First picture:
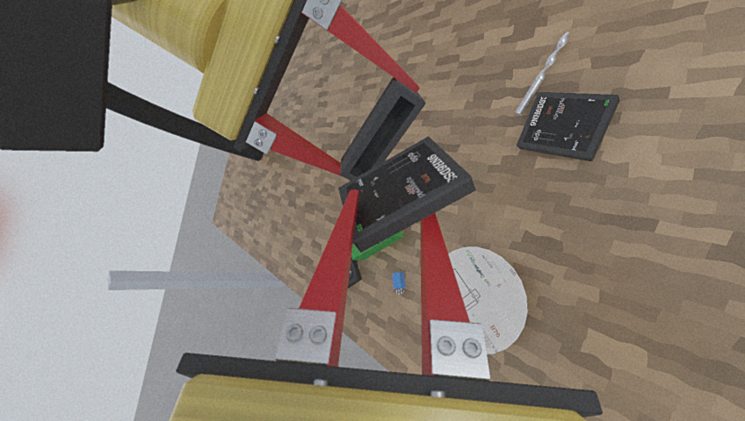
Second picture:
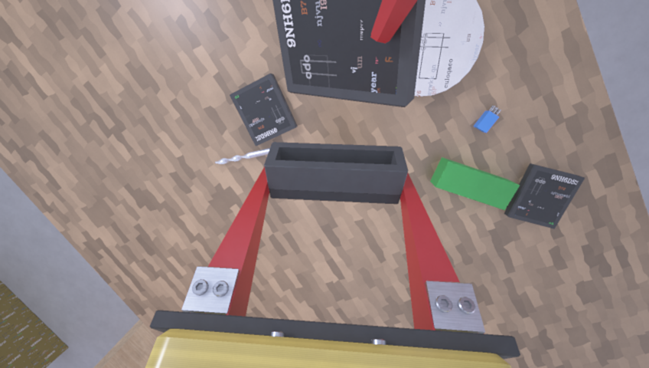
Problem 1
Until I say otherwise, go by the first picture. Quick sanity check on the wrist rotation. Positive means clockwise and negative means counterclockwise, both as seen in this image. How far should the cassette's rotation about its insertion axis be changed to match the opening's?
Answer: -30.1°
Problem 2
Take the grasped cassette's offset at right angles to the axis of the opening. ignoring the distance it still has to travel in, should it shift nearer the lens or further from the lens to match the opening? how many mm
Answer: nearer the lens, 3 mm
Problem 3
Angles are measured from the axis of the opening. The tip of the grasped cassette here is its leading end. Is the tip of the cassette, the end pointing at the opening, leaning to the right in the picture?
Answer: No
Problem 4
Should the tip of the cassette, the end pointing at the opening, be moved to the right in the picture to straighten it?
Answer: Yes
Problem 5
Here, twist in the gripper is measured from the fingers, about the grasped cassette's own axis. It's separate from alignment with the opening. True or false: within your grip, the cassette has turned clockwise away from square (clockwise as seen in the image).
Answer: False
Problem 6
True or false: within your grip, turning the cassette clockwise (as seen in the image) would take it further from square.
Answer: False
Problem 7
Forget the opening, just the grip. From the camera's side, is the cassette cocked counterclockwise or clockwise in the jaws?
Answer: counterclockwise
